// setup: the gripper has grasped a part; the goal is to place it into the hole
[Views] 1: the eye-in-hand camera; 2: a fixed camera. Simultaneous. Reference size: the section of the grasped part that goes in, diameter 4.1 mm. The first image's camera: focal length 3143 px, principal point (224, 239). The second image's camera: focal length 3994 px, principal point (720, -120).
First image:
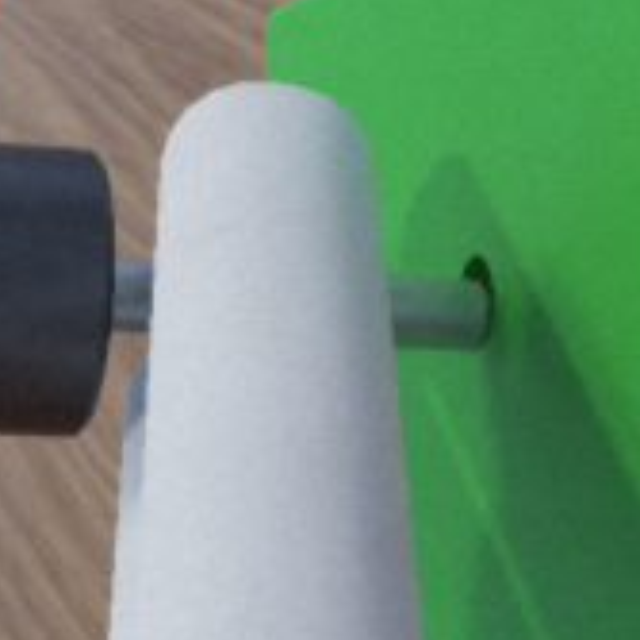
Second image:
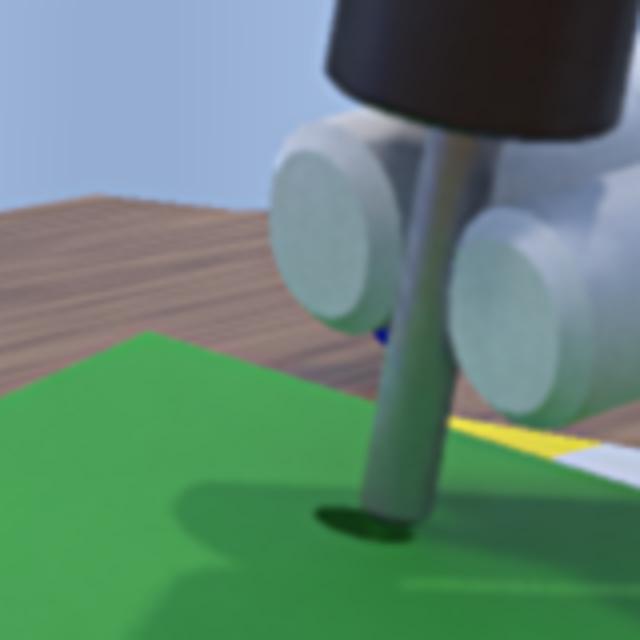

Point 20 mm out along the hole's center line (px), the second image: (455, 165)
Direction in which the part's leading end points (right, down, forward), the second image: [-0.19, 0.97, 0.16]
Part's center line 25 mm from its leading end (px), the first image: (55, 291)
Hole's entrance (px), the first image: (476, 302)
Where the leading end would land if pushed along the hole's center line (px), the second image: (392, 521)
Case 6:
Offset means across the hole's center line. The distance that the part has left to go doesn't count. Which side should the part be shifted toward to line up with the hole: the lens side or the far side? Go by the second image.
the lens side
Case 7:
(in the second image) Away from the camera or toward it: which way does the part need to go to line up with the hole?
toward
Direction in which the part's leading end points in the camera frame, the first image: [0.97, 0.06, 0.23]
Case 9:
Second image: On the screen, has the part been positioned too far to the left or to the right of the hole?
It has been positioned too far to the right.
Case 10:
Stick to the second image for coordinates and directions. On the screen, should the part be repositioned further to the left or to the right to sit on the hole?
It should be repositioned further to the left.
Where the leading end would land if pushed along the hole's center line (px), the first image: (489, 317)
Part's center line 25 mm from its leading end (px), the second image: (477, 69)
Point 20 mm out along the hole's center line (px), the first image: (142, 298)
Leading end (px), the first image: (485, 317)
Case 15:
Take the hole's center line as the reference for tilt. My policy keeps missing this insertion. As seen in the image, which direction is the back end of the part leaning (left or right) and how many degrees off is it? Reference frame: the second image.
Left, 4 degrees
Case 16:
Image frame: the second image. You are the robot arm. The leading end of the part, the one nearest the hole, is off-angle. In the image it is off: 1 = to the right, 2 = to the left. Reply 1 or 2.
1
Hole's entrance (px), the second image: (364, 524)
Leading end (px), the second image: (393, 517)
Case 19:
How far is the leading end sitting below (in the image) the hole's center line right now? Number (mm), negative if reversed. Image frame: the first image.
0.8
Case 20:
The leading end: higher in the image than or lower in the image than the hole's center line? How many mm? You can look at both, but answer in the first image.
Lower, 0.8 mm
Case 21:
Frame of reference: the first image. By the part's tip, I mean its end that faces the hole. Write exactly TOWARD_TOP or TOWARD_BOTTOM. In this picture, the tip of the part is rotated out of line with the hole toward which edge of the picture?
TOWARD_BOTTOM
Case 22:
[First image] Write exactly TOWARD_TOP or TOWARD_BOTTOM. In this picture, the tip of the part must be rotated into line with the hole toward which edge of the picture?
TOWARD_TOP
